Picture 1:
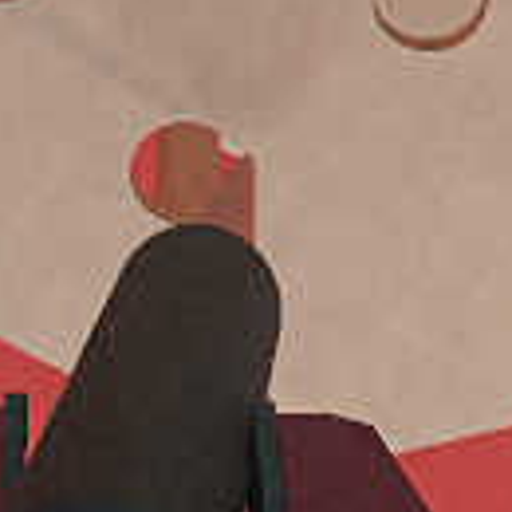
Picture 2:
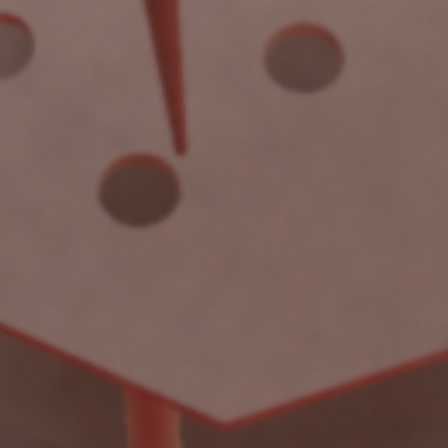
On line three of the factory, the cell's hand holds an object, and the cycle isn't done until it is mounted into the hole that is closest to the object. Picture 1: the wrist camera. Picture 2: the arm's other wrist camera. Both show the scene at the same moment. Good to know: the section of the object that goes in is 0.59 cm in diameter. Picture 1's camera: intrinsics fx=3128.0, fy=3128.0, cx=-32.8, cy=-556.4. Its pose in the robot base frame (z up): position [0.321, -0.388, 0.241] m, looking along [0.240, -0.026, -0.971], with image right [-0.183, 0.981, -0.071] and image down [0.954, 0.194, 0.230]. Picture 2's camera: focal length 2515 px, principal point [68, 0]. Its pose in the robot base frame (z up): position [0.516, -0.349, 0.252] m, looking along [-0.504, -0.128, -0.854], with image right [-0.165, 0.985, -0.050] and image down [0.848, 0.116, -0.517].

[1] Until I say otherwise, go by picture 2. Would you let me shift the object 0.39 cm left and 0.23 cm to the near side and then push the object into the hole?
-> No. Swing the object's back end 4 deg right and 17 deg to the near side, pivoting on its tip. Then make that move, and push it straight in.
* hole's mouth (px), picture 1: [186, 174]
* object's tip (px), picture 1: [246, 163]
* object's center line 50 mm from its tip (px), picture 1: [194, 319]
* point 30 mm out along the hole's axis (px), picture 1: [184, 412]
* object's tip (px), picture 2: [181, 151]
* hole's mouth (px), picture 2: [139, 189]
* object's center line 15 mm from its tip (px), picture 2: [164, 28]
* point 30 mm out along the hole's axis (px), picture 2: [129, 20]
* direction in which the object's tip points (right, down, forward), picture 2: [0.13, 0.74, 0.66]
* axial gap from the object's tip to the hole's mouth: 0.28 cm
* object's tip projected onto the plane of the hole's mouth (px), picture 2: [181, 165]
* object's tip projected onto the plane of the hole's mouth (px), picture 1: [245, 144]
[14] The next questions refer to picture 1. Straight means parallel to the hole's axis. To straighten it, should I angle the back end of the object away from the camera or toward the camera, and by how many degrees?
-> Away from the camera, 18 degrees
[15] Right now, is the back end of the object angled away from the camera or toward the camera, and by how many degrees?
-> Toward the camera, 18 degrees
